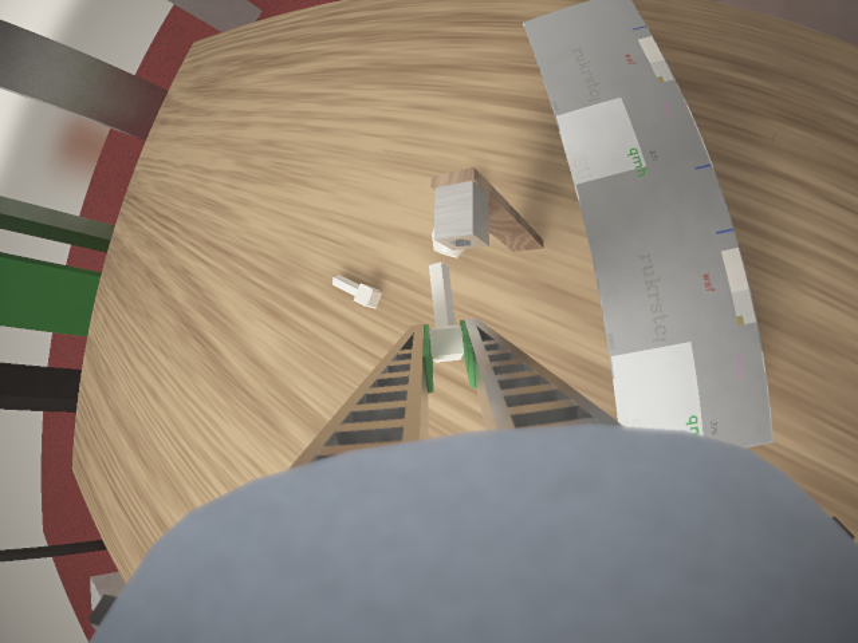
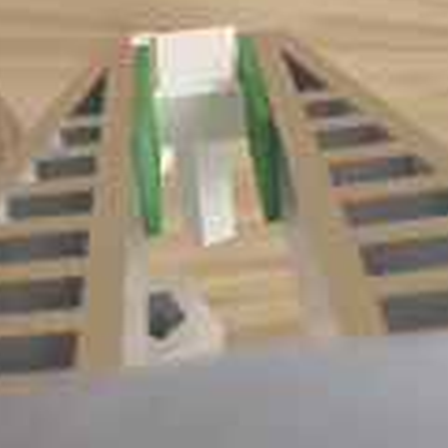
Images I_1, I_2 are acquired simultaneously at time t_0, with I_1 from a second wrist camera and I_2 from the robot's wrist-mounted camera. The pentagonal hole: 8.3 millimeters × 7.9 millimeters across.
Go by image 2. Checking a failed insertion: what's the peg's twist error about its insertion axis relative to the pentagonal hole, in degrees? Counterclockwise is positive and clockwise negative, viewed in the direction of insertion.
-27°

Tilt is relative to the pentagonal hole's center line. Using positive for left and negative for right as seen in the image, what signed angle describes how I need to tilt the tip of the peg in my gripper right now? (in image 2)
7°

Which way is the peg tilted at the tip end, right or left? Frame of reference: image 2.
Right

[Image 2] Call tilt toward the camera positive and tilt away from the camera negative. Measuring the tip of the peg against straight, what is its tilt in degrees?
-5°

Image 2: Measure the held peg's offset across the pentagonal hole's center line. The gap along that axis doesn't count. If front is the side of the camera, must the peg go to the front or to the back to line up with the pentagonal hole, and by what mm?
To the front, 12.1 mm.

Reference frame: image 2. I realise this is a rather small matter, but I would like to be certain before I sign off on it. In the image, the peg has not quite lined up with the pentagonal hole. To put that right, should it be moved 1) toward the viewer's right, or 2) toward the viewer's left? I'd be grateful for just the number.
2

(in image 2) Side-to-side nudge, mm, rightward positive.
-6.6 mm

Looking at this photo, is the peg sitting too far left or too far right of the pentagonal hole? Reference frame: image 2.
It's sitting too far right.
